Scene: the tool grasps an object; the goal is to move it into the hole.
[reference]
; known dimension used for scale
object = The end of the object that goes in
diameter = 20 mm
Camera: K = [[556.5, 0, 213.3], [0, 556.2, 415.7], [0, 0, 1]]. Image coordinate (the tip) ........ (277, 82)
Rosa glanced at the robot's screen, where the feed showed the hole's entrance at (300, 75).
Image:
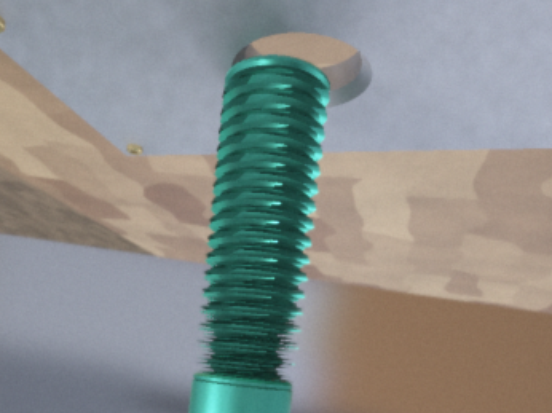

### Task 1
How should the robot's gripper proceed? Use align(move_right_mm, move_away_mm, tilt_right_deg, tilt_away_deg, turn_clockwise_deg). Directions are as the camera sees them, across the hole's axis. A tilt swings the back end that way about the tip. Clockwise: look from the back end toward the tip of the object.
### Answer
align(4.0, -2.2, 0, -1, 0)
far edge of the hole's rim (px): (296, 104)
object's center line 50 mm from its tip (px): (245, 356)
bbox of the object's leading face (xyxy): [228, 54, 327, 105]
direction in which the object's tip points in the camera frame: [0.11, -0.99, -0.10]
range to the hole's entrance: 11.7 cm
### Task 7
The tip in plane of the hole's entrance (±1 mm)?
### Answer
yes
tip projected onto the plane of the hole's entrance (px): (277, 80)
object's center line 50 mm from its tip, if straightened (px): (244, 356)
